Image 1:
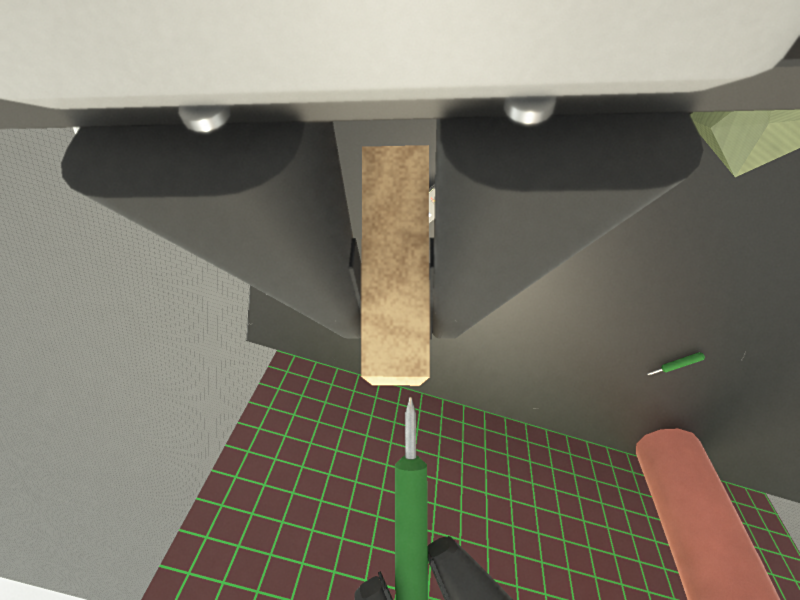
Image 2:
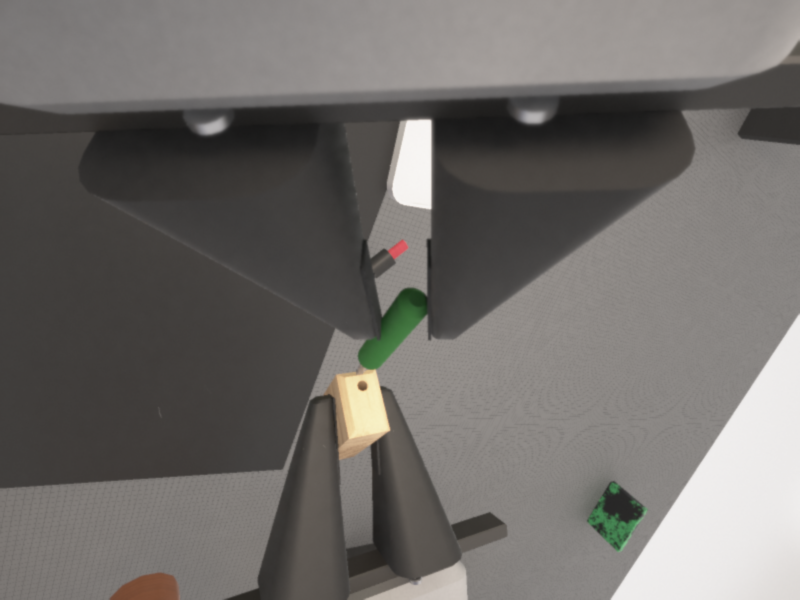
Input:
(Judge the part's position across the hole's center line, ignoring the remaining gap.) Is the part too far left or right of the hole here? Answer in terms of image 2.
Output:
left

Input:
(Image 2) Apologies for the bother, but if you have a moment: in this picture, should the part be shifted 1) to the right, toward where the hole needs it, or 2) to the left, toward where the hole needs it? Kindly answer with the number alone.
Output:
1

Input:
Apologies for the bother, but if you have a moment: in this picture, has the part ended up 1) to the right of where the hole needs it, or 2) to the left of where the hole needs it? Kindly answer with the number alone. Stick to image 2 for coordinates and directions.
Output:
2

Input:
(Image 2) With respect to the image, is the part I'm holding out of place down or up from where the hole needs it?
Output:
up

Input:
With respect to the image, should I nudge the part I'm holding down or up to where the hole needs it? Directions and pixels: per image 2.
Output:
down

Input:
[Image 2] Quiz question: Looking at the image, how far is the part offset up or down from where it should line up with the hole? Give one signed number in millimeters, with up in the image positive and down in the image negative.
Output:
+1 mm
